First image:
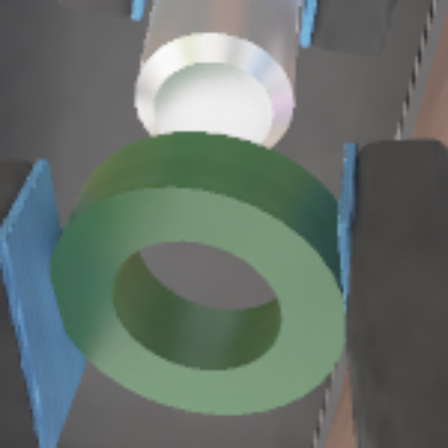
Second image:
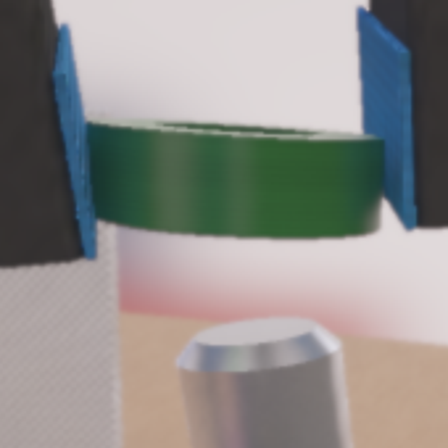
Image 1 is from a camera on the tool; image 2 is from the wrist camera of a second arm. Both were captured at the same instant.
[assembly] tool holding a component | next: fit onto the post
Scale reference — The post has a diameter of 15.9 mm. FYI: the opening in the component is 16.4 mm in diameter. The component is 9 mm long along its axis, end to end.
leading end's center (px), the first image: (217,248)
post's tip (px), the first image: (213,112)
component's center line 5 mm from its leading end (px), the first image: (205,281)
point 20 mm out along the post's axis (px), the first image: (195,240)
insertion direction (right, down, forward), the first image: [0.00, -0.62, 0.79]
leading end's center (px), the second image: (238,222)
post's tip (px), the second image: (256,330)
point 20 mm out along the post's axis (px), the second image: (224,108)
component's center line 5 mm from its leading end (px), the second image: (238,170)
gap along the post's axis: 9.0 mm
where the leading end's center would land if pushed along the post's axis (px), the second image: (251,312)
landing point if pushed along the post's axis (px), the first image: (223,192)
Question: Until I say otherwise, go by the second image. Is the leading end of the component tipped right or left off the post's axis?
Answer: left
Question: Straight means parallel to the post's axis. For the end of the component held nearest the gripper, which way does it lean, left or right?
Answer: right
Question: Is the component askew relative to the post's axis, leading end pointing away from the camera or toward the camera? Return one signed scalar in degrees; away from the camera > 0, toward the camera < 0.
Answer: 0
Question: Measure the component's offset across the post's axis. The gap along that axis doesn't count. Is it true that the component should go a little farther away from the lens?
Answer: No
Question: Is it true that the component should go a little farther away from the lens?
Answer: No
